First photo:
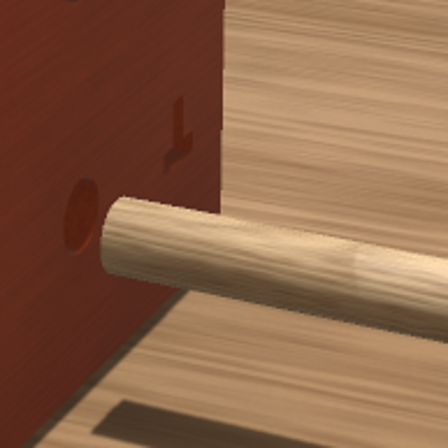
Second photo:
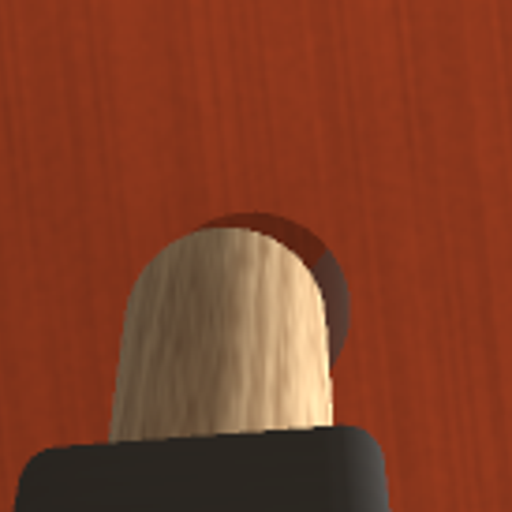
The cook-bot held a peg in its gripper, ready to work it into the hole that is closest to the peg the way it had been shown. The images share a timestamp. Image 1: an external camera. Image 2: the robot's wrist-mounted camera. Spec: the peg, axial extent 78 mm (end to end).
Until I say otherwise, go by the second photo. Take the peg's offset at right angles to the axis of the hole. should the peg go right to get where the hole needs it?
yes

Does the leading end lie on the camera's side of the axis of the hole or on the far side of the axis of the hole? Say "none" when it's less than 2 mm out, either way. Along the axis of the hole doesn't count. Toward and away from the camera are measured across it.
none

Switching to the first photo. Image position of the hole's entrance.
[81, 215]

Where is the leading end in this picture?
[117, 235]

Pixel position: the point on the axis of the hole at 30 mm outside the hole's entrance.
[276, 254]

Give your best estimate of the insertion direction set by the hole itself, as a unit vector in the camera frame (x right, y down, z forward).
[-0.90, -0.20, 0.40]

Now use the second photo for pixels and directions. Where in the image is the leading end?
[225, 327]

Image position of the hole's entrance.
[250, 311]

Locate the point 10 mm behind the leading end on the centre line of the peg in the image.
[223, 391]

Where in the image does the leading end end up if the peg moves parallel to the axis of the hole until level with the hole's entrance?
[226, 291]

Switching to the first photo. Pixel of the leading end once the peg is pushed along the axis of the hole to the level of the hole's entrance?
[77, 227]
